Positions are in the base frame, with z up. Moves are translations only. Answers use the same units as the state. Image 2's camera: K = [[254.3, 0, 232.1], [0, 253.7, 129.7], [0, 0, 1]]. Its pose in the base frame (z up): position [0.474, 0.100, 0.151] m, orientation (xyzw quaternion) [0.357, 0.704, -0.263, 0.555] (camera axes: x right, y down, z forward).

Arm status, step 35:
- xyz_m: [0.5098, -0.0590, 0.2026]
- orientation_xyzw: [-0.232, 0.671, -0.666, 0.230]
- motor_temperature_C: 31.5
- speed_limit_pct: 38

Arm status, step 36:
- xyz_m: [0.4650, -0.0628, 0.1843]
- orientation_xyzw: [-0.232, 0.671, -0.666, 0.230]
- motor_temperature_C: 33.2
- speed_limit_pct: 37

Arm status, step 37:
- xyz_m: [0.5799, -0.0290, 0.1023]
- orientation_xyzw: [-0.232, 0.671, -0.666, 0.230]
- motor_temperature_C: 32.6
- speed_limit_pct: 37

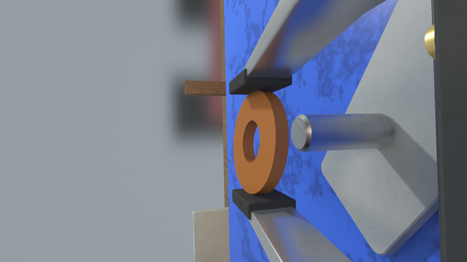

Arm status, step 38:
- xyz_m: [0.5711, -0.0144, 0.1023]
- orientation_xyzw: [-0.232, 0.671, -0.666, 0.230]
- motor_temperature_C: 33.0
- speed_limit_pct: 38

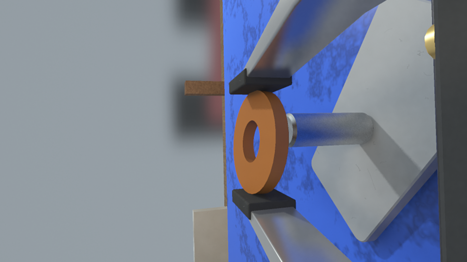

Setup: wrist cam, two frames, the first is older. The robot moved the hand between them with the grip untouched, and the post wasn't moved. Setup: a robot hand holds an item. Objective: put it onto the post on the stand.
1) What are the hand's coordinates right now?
[0.5711, -0.0144, 0.1023]
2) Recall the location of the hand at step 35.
[0.5098, -0.0590, 0.2026]
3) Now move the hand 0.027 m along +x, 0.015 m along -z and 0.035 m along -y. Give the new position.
[0.5981, -0.0494, 0.0873]
